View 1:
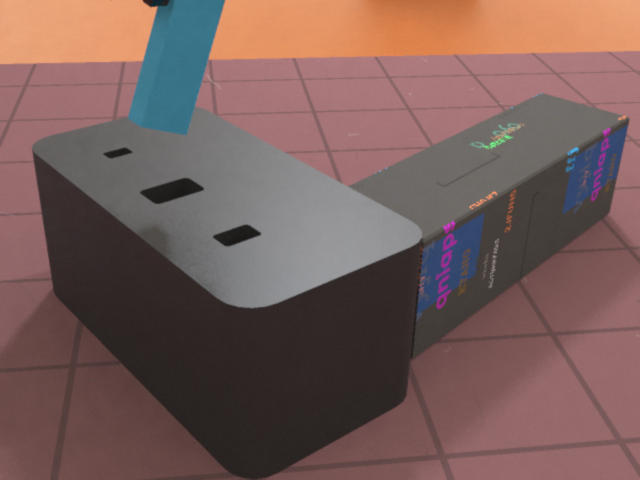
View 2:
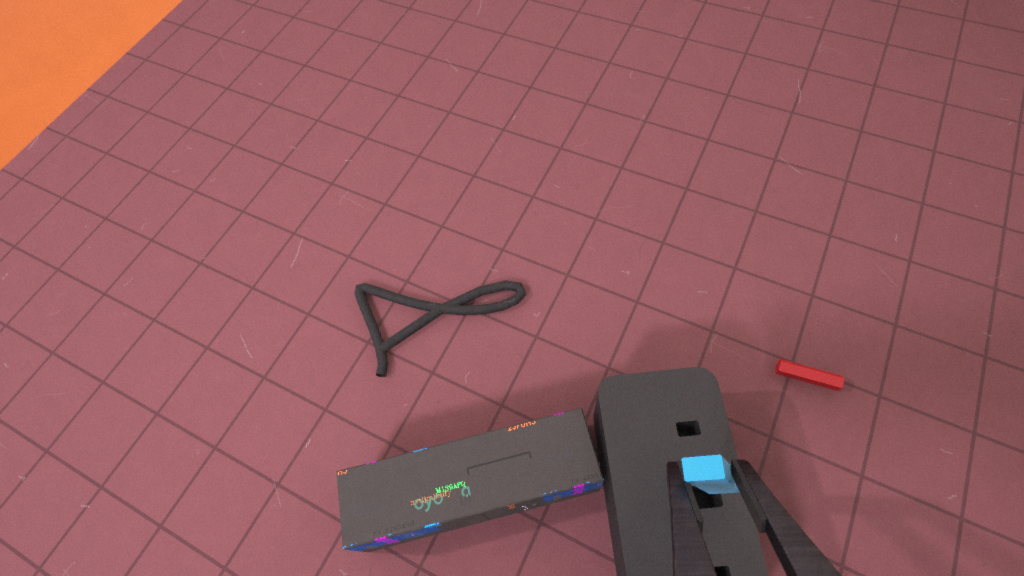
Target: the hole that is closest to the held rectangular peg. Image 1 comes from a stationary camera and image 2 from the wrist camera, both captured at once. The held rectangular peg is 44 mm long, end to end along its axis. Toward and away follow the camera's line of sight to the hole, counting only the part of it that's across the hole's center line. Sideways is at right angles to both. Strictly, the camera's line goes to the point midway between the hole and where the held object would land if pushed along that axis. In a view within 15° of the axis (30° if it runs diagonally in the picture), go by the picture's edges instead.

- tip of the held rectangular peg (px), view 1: [157, 126]
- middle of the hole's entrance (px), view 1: [172, 190]
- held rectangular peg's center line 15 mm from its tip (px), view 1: [175, 59]
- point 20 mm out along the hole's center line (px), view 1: [166, 108]
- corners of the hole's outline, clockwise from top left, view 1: [137, 191], [187, 176], [206, 189], [156, 205]
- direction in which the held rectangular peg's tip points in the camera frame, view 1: [-0.31, 0.92, 0.25]
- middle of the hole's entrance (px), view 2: [703, 496]
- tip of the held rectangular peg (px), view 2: [723, 483]
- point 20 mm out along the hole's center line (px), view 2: [716, 489]
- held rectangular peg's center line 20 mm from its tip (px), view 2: [715, 477]
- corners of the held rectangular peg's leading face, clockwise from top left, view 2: [705, 474], [738, 472], [742, 492], [708, 494]
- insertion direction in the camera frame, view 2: [0.08, 0.45, 0.89]
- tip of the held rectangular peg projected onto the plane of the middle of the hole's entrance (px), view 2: [712, 489]
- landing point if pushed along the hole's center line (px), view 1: [162, 198]
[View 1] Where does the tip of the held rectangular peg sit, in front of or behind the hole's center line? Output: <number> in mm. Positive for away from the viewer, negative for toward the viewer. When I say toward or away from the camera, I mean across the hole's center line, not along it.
-3.7
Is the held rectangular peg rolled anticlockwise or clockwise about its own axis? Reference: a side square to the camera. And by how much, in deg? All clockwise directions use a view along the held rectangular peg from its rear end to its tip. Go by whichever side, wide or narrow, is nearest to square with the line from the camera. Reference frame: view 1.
30° anticlockwise
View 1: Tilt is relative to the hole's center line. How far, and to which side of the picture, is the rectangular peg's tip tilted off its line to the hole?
19° to the left
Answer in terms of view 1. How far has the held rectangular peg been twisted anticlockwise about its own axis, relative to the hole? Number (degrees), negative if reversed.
-4
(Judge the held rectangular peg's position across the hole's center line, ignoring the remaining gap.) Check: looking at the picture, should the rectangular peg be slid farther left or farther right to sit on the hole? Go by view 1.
Farther right
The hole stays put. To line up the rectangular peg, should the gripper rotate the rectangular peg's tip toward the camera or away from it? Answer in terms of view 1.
Rotate the tip 11° away from the camera.
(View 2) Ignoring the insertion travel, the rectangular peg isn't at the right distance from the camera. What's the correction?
Bring it closer to the camera.
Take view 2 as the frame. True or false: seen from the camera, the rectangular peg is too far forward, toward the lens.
False
